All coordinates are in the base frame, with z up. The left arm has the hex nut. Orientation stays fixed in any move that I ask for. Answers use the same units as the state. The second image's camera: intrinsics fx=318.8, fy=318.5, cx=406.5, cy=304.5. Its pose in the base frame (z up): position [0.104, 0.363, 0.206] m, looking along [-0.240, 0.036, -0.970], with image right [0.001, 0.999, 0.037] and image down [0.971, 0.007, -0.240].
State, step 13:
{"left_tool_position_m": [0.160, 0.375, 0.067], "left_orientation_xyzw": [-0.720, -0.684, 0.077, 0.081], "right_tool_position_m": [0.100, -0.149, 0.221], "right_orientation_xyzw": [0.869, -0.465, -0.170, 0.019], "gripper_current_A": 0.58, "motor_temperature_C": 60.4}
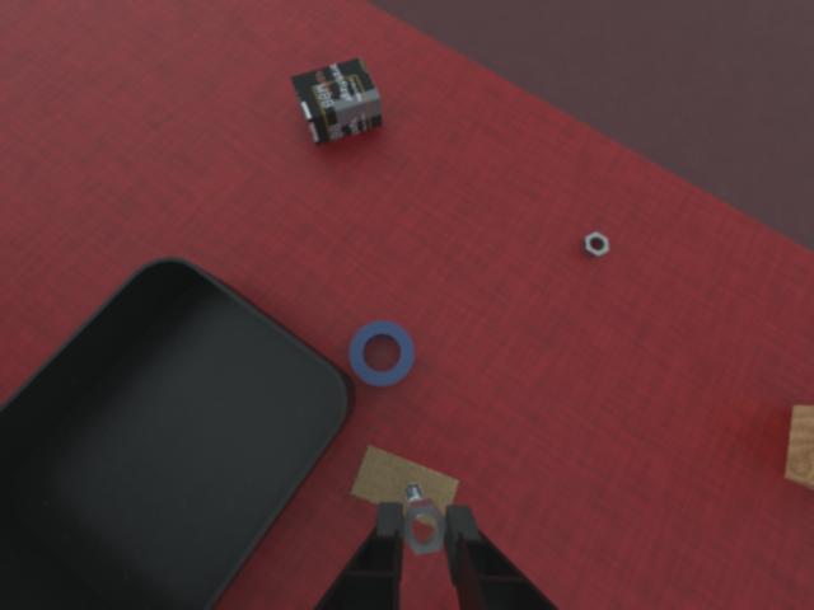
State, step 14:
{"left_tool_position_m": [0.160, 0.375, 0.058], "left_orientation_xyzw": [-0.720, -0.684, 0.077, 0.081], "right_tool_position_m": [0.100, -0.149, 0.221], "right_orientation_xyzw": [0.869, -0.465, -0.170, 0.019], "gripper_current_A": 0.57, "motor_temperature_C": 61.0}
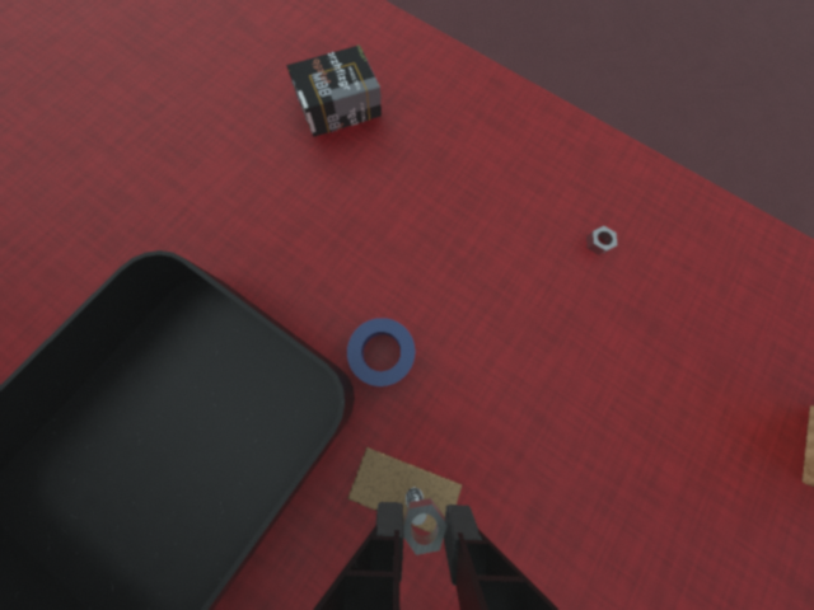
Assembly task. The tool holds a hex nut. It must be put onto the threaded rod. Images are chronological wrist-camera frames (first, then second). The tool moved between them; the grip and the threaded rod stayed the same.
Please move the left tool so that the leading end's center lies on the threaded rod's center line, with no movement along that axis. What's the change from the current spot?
[0.007, -0.001, 0.000]
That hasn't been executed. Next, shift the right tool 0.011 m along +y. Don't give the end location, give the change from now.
[0.000, 0.011, 0.000]
